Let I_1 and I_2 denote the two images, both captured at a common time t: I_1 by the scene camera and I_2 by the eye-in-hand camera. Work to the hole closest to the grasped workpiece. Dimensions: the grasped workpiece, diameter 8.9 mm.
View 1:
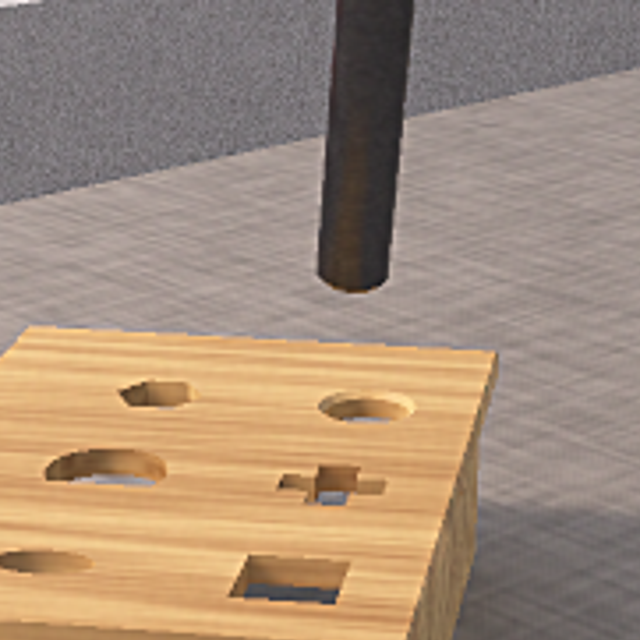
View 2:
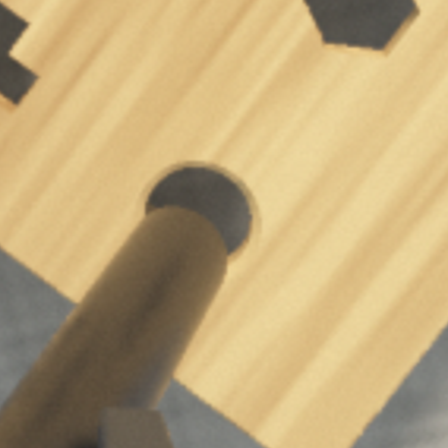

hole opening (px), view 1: (367, 406)
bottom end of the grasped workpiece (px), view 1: (351, 280)
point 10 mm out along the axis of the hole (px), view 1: (367, 328)
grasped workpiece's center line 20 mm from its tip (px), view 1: (365, 120)
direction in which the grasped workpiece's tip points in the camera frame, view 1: [-0.09, 0.75, 0.65]
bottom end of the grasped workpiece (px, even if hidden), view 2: (180, 253)
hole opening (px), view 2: (197, 223)
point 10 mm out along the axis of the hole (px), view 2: (195, 258)
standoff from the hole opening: 16.8 mm
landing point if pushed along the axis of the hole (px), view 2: (184, 193)
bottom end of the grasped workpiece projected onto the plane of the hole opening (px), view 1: (351, 412)
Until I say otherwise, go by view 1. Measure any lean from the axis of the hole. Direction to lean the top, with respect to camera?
Away from the camera.
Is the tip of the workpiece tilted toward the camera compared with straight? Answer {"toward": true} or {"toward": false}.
{"toward": false}
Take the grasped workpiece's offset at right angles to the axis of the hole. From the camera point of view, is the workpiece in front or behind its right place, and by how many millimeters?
In front, 2.4 mm
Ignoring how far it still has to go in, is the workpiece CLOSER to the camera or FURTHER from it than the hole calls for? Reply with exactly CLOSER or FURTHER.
CLOSER
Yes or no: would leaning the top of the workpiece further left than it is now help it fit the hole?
yes
